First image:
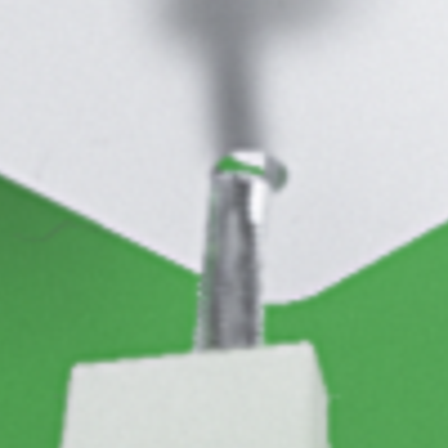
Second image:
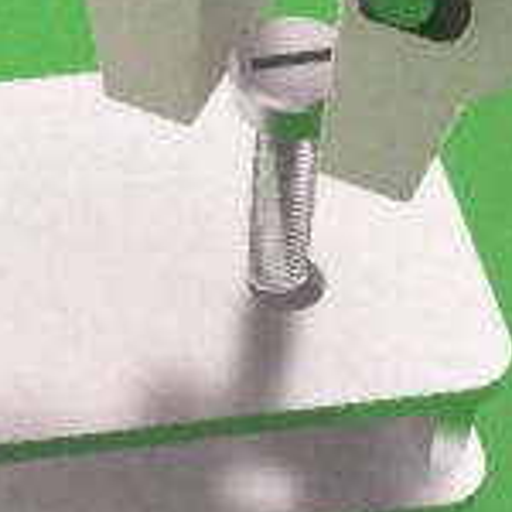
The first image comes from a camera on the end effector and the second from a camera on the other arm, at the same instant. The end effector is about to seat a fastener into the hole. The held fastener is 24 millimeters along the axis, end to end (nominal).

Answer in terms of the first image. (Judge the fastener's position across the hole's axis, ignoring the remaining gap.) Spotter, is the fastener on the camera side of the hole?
Yes
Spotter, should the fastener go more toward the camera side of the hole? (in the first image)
No
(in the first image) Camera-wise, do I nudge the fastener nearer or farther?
farther
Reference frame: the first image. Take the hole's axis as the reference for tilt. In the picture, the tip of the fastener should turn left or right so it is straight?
left
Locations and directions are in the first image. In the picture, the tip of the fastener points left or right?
right
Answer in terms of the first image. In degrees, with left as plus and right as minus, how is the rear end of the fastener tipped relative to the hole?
+4°
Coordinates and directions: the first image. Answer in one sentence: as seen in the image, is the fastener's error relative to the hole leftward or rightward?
Its error is leftward.
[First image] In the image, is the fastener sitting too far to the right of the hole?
No
